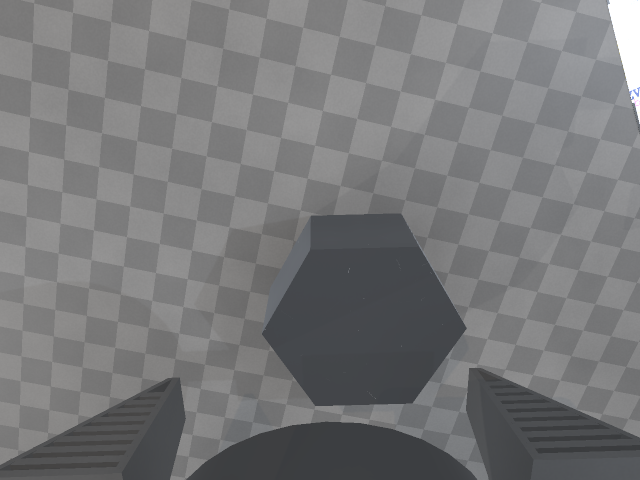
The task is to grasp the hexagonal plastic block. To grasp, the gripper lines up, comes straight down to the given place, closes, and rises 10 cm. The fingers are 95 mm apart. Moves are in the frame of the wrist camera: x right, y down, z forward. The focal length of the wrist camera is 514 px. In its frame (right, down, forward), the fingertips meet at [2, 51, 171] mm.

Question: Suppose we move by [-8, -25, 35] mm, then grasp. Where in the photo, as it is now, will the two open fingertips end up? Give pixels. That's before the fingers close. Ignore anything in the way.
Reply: [187, 308] and [423, 300]

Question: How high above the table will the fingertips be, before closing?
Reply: 11 mm

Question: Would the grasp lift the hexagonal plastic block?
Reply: No
